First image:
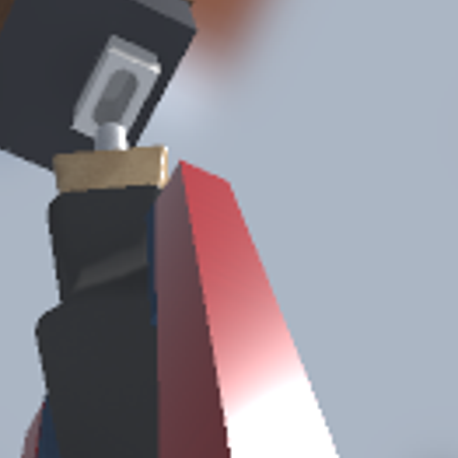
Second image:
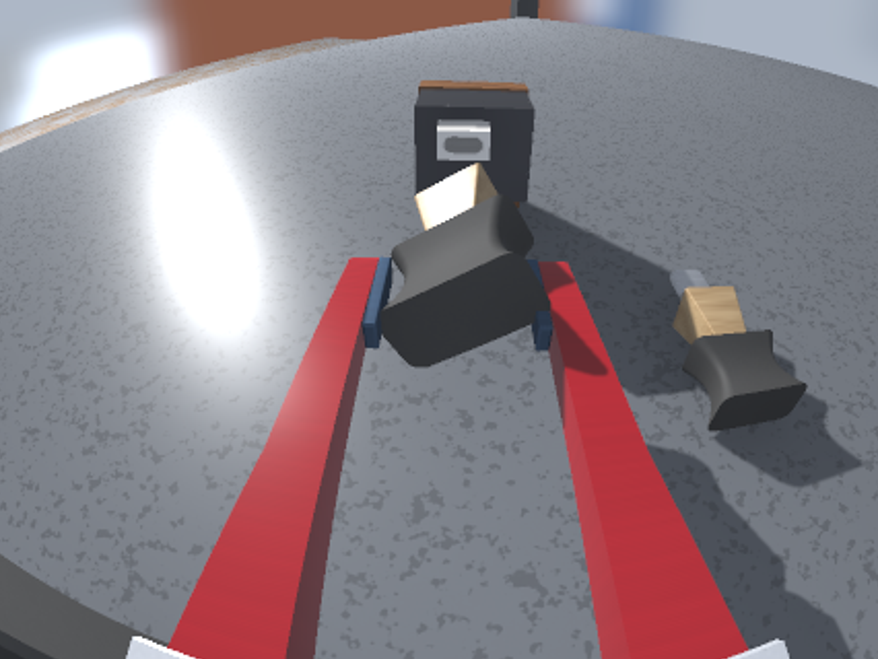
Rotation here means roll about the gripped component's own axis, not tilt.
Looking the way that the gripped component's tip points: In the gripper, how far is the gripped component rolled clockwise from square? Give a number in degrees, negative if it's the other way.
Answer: -31
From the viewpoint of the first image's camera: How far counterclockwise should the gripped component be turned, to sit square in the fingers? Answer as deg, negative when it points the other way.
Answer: -31
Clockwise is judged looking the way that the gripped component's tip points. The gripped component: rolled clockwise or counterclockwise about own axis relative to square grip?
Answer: Counterclockwise
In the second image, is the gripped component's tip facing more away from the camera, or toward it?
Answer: Away
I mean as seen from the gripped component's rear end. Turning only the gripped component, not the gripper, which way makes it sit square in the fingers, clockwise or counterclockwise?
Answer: Clockwise
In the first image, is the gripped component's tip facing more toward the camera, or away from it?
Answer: Away
